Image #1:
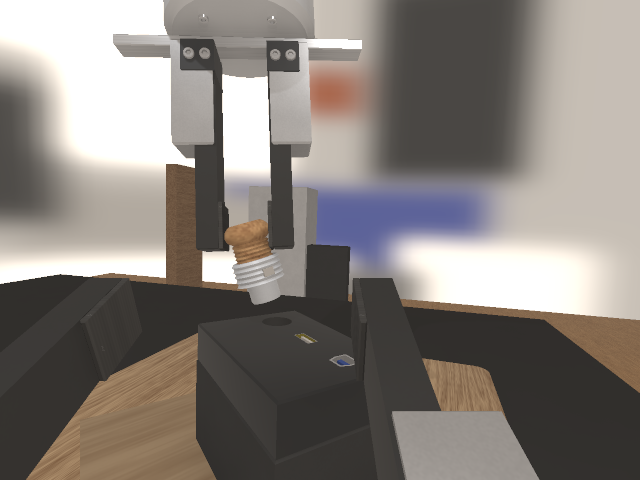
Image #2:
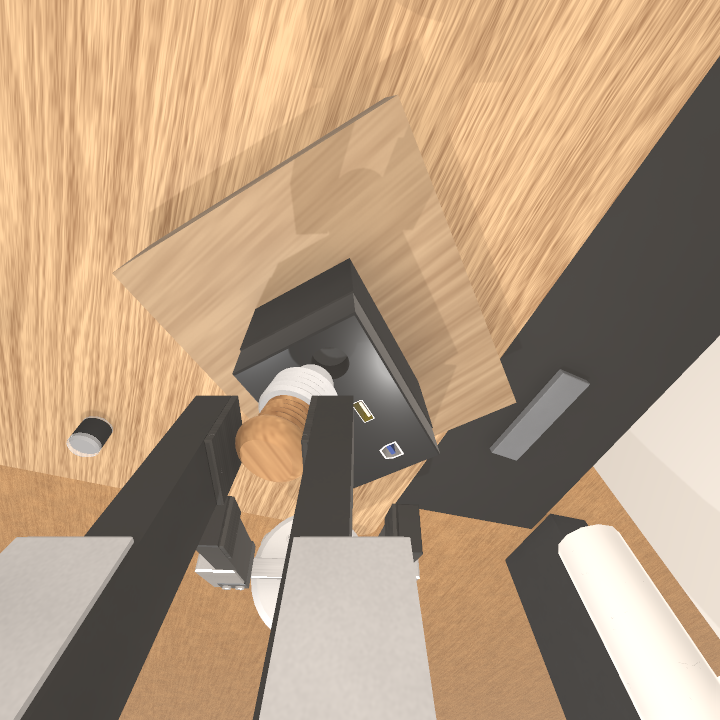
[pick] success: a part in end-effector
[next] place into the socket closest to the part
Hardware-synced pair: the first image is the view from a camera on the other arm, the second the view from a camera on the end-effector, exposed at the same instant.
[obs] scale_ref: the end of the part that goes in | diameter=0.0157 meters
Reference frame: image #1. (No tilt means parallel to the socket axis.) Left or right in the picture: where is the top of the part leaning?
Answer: Left

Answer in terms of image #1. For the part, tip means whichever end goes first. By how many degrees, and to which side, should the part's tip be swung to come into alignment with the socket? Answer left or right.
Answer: 17 degrees, left

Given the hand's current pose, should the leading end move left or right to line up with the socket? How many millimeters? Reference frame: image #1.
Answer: 6 mm right

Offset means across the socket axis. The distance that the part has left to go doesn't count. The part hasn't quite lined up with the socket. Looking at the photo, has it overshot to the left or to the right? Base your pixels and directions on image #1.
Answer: It has overshot to the left.

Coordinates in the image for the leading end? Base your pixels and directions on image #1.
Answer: [266, 299]

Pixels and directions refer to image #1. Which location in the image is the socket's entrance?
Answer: [277, 321]

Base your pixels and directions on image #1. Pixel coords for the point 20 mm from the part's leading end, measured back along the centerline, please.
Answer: [256, 263]

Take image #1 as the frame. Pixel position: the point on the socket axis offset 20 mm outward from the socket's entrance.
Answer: [278, 284]

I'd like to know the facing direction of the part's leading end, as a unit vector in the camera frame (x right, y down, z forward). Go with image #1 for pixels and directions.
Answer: [0.27, 0.96, 0.10]

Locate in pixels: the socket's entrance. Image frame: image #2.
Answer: [329, 363]

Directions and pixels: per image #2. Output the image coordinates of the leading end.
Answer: [314, 380]

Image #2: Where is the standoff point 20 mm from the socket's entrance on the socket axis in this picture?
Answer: [329, 393]

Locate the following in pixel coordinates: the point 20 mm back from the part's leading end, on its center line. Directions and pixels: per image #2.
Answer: [294, 413]

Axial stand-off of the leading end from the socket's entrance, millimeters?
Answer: 12 mm

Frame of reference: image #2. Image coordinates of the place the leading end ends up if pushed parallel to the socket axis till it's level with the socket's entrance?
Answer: [315, 363]

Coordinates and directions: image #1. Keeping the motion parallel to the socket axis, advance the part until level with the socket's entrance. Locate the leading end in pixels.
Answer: [266, 321]
